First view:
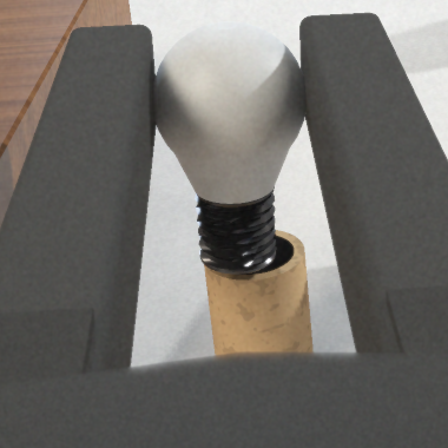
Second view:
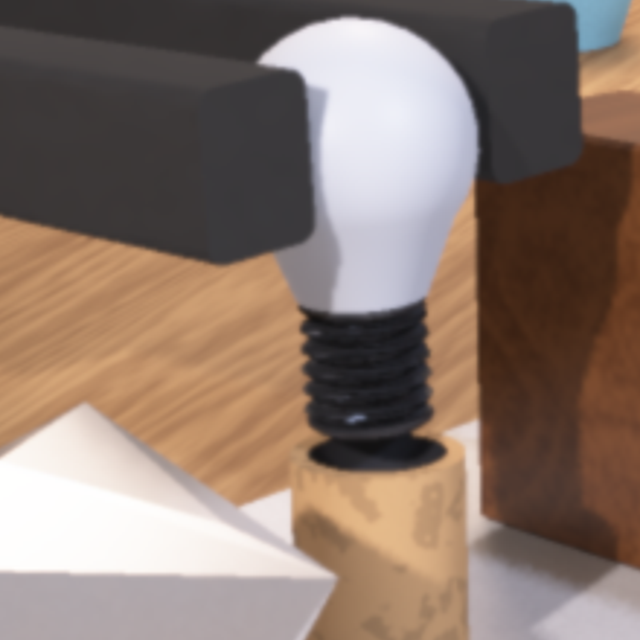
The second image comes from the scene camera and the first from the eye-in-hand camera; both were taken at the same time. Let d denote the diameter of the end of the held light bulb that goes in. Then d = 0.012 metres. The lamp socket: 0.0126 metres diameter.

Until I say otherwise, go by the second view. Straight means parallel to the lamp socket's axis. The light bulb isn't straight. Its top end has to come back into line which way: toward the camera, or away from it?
away
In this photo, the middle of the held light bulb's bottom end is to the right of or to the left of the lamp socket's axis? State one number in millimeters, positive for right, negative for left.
-0.6
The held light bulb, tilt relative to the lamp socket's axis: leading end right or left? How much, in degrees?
Right, 2°
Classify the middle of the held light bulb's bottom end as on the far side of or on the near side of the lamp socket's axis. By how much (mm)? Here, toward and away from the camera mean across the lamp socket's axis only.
Far side, 4.1 mm
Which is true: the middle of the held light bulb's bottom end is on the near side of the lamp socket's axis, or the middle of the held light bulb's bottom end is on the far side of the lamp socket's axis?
Far side
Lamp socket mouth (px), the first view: (254, 253)
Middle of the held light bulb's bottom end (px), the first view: (238, 256)
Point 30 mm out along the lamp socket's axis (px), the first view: (235, 73)
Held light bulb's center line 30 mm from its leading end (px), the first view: (228, 71)
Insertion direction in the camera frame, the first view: [0.08, 0.93, 0.37]
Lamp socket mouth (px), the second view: (377, 452)
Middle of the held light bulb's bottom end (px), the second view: (370, 421)
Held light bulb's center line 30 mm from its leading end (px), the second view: (349, 97)
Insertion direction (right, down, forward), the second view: [0.03, 0.97, 0.23]
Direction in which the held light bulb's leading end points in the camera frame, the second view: [0.07, 0.96, 0.26]
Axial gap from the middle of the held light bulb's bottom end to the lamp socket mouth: 1.7 mm
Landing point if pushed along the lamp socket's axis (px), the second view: (370, 439)
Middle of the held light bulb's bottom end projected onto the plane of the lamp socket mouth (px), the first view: (239, 265)
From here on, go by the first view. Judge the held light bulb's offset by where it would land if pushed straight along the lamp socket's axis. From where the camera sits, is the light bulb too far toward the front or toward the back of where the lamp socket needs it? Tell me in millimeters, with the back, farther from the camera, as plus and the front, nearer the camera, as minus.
-3.3 mm
